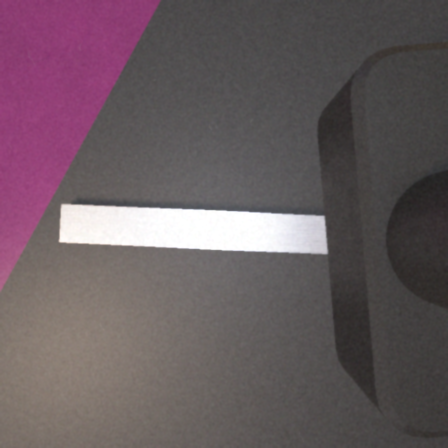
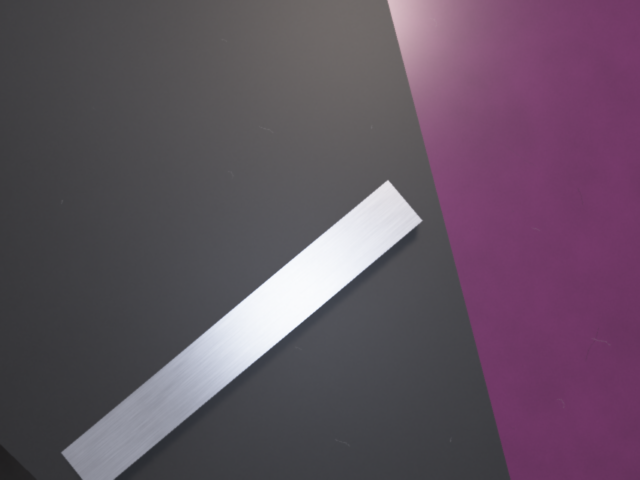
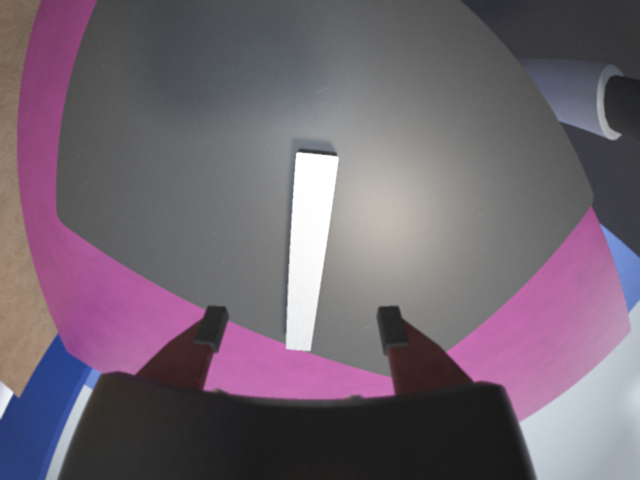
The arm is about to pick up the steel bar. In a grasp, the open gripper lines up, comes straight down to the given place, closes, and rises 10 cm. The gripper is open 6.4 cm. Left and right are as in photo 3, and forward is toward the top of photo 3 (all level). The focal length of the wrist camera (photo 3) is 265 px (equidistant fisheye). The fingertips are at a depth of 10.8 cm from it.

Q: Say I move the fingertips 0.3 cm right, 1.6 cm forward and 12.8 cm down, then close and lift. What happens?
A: It swings in the fingers, since they grip too far from its center of mass.

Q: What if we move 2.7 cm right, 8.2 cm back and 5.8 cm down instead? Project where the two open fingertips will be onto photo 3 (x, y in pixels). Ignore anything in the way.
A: (303, 329) and (384, 326)

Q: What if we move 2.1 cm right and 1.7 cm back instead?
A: (278, 338) and (412, 333)

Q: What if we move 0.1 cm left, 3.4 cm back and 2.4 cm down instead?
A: (250, 321) and (360, 321)

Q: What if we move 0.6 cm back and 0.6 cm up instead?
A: (228, 330) and (376, 331)
